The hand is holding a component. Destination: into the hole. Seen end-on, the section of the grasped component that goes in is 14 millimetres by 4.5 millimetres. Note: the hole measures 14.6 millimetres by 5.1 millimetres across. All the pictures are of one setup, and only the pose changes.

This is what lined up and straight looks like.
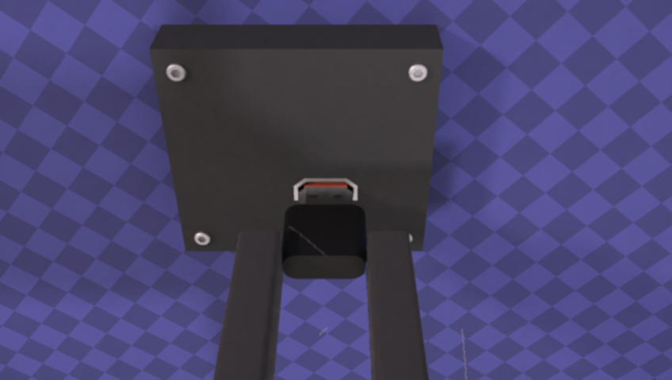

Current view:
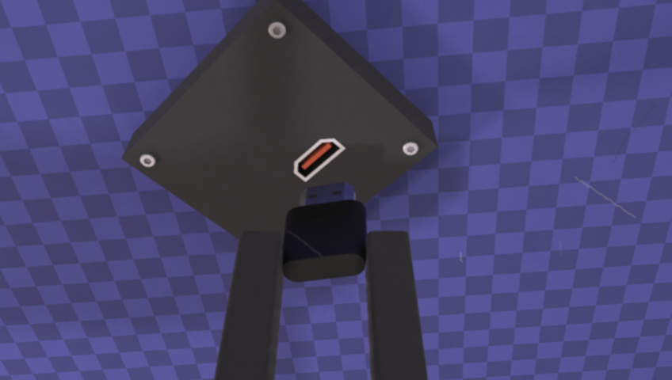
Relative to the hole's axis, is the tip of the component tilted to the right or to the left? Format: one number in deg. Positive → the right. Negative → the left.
1
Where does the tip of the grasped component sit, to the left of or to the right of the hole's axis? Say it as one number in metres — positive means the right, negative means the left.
0.0032
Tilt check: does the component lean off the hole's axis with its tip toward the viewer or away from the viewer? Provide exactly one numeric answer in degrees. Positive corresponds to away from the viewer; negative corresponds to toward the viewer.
-2
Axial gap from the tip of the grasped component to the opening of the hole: 0.0208 m

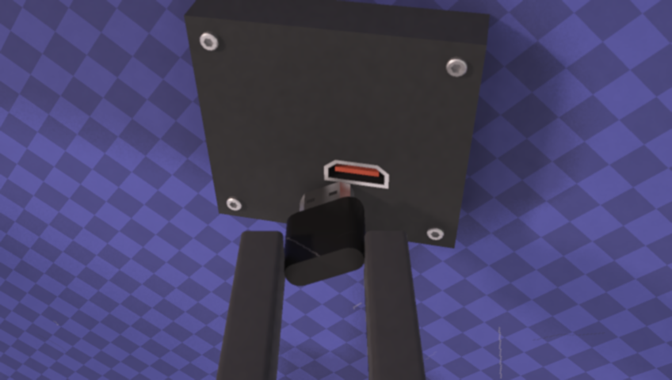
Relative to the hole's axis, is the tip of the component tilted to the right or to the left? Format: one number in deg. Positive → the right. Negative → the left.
-11
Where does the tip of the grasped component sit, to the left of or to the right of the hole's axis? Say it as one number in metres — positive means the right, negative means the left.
-0.0059
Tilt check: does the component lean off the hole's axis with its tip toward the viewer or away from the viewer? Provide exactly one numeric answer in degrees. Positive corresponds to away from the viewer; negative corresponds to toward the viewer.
8
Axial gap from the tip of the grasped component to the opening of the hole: 0.0017 m

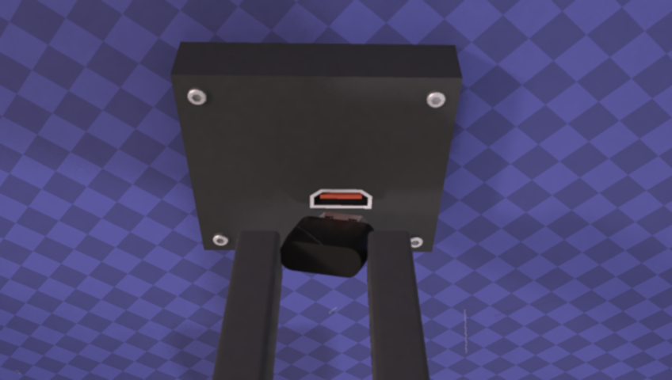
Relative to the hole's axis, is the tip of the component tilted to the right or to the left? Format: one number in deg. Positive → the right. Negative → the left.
11
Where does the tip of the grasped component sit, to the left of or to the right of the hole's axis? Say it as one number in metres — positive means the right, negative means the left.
0.0006
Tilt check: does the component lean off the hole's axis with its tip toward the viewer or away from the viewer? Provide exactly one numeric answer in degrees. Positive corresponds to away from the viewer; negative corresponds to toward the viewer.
29
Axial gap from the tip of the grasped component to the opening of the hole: 0.0066 m

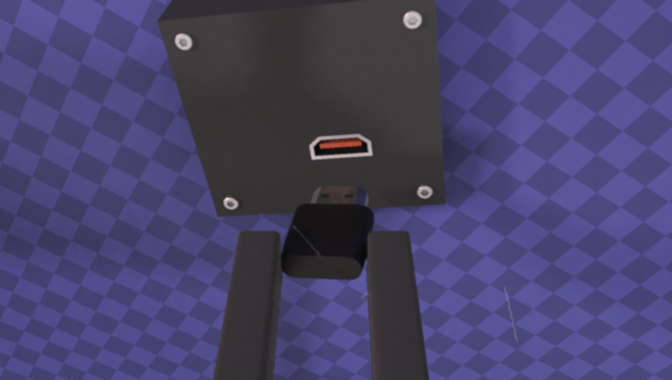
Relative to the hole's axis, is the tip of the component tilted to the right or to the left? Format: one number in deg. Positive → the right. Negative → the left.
5
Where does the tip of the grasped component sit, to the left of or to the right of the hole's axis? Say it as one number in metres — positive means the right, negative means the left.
0.0017
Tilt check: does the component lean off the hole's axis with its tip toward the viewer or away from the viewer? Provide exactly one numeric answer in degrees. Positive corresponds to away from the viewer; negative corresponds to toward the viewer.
-1
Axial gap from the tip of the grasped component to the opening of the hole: 0.0124 m

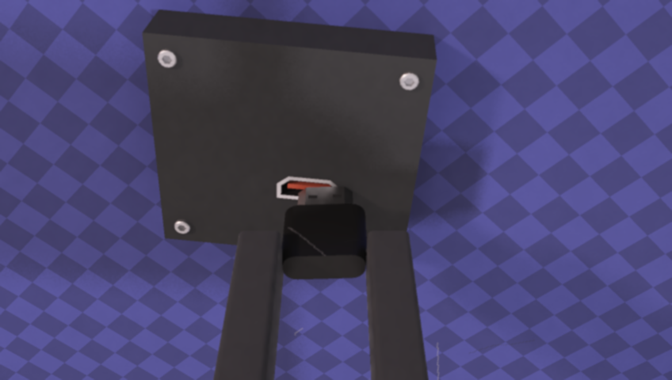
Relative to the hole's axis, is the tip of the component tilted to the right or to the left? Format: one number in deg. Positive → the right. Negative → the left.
-4
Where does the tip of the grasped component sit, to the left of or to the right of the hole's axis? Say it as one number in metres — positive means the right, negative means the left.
0.0044
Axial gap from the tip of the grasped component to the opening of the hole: 0.0006 m

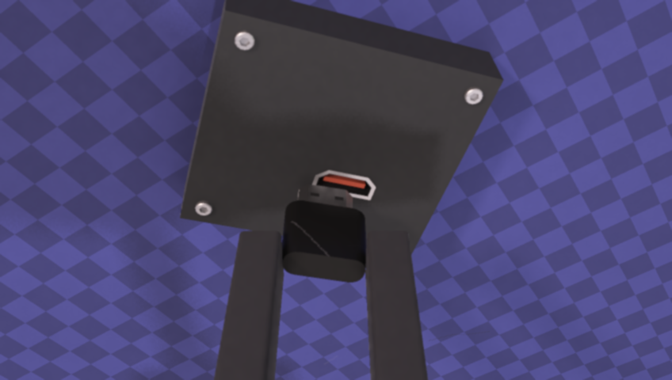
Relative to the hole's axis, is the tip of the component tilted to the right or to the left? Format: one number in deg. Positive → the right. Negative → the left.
4
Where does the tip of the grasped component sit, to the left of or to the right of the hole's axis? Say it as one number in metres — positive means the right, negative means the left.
-0.0052
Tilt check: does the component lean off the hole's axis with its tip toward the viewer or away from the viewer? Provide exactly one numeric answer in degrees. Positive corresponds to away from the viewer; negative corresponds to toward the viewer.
3
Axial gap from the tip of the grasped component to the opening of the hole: 0.0028 m

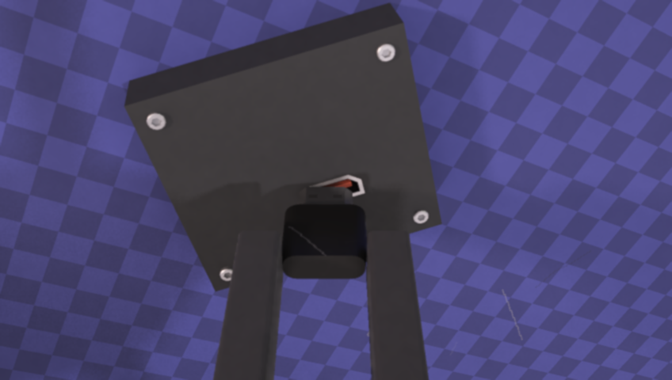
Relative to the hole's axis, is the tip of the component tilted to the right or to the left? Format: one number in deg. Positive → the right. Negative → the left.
10
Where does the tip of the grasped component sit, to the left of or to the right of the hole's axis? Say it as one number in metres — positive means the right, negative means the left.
-0.0016
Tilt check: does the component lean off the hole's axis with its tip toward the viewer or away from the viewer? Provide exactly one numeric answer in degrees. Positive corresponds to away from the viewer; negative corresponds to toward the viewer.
0
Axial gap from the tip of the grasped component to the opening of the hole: 0.0017 m
